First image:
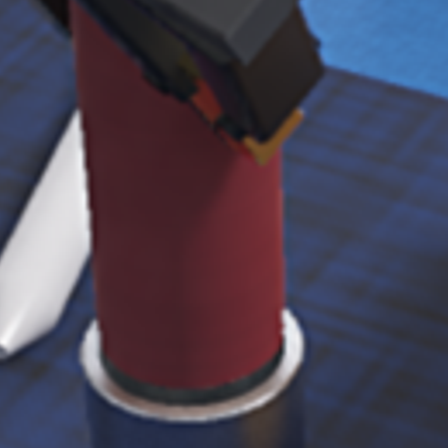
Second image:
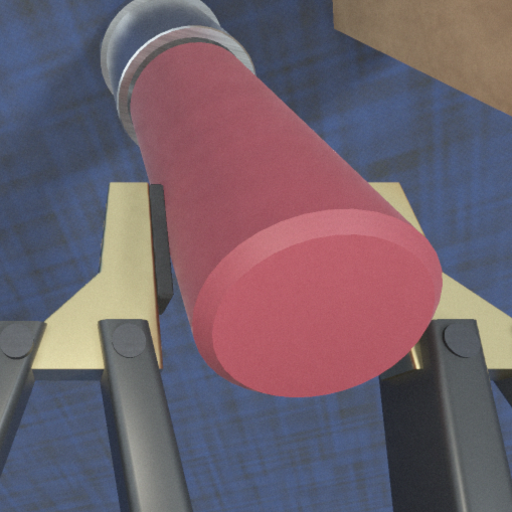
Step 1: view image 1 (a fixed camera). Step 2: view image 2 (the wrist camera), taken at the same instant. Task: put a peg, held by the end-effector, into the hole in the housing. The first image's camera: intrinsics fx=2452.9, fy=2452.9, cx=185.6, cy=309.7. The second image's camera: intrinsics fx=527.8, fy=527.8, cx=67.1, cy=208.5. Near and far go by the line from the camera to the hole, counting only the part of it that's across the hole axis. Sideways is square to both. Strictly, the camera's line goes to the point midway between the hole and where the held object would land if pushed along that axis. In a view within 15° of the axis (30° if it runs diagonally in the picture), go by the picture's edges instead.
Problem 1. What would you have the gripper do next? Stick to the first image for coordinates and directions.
It's lined up and straight, so guide it straight in.
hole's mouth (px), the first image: (192, 345)
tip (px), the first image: (191, 337)
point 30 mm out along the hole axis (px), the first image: (183, 192)
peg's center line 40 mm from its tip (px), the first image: (180, 128)
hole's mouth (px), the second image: (186, 98)
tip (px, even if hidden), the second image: (188, 100)
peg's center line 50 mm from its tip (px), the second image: (246, 199)
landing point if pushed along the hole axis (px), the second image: (187, 98)
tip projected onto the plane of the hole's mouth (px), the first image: (192, 346)
